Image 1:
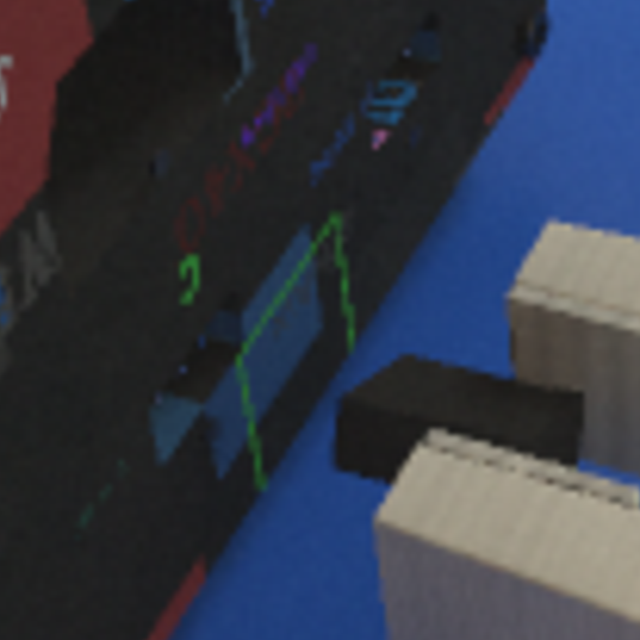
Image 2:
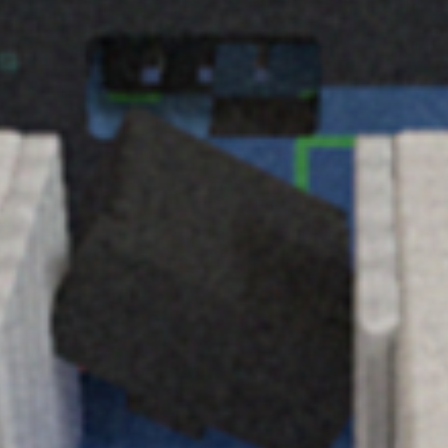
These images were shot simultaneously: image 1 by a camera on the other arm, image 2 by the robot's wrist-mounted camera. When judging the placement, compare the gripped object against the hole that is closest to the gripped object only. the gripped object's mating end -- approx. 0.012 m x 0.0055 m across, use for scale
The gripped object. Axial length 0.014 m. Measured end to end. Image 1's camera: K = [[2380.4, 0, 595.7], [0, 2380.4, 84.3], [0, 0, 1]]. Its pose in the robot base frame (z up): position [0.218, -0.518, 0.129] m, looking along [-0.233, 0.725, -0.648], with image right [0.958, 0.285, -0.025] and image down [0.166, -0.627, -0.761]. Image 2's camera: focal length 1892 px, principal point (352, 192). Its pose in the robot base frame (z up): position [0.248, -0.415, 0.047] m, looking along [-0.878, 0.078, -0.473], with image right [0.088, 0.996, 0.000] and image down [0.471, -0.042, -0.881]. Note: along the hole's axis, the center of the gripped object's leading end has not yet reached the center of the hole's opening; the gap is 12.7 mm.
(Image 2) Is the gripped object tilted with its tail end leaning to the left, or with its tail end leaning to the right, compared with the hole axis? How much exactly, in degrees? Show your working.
Leading end at (216, 200)
10 mm back along its center line: (211, 309)
If it were straight, that would be at (202, 310)
The difference has a component of 9.1 px to the right
At about 22.93 px/mm, that's 9.1 / 22.93 = 0.4 mm
Its tail end leans asin(0.4 / 10) = 2° that way, so its leading end points to the left
So: 2° right
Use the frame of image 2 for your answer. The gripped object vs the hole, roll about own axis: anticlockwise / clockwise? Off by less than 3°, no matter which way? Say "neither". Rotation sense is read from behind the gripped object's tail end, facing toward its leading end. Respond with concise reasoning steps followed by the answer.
Across its leading end, its midline runs from (105, 146) to (324, 253)
Matched to the hole, that would run from (92, 203) to (340, 198)
So it's rolled about 30° clockwise
So: clockwise
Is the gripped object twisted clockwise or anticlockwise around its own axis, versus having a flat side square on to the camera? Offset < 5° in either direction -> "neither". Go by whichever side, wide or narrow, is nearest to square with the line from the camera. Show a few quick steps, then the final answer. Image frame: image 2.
Across its leading end, its midline runs from (105, 146) to (324, 253)
Square to the camera, that would run from (91, 195) to (340, 206)
So it's rolled about 26° clockwise
So: clockwise
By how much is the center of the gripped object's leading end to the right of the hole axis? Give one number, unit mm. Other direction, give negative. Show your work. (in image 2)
Leading end at (216, 200), hole at (204, 87)
Gap along the axis ≈ 12.7 mm
Pushed straight in, it lands at (231, 89)
Its miss has a component of 27.2 px to the right
Scale that way ≈ 18.48 px/mm
Offset = 27.2 / 18.48 = 1.5 mm
So: 1.5
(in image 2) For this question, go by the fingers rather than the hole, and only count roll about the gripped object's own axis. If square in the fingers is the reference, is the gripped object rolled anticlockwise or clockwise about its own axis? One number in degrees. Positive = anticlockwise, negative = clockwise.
-30
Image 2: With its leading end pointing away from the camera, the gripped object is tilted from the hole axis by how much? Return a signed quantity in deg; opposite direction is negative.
1
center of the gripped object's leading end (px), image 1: (367, 408)
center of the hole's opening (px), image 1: (199, 376)
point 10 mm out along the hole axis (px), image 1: (323, 412)
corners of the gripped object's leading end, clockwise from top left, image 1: (337, 395), (404, 350), (394, 421), (328, 470)
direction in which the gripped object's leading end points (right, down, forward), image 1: [-0.94, -0.19, 0.27]
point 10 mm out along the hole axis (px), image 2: (190, 172)
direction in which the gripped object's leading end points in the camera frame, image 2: [-0.04, -0.47, 0.88]
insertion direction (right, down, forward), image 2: [0.00, -0.47, 0.88]
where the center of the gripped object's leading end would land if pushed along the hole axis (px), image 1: (209, 363)
